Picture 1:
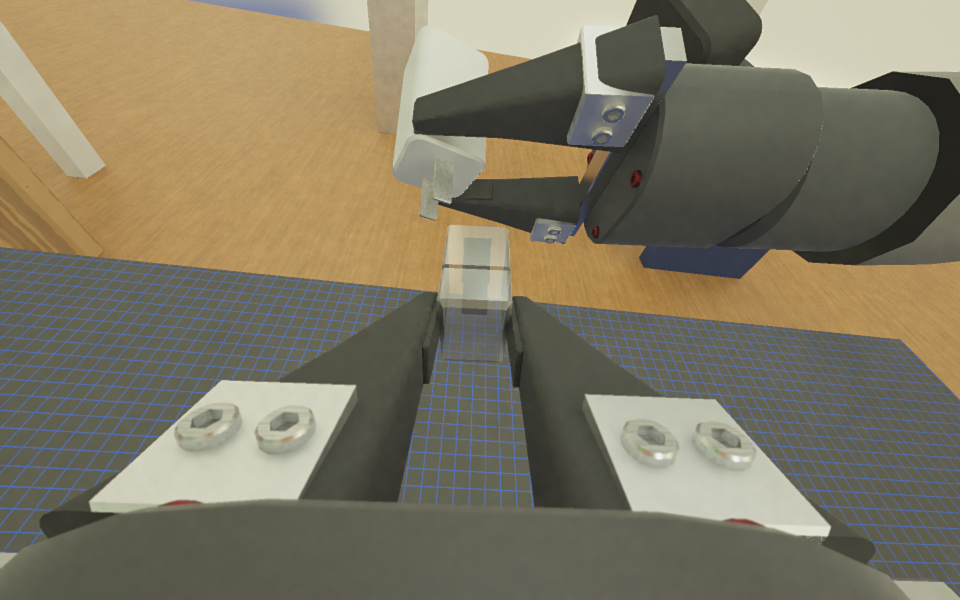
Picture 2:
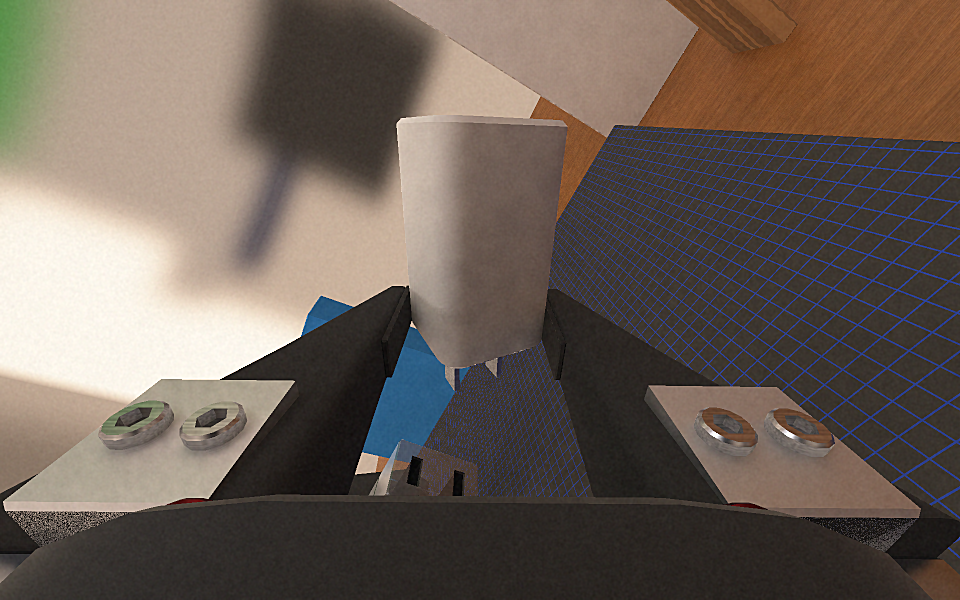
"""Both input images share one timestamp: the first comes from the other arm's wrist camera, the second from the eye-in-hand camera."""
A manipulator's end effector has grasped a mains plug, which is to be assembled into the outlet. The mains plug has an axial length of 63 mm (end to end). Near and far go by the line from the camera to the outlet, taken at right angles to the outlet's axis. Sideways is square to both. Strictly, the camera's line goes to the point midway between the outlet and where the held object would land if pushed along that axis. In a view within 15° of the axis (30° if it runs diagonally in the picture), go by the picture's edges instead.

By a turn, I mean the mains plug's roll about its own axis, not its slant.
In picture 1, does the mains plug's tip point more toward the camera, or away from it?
Toward
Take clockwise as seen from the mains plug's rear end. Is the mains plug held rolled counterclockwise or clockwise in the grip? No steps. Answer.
Counterclockwise
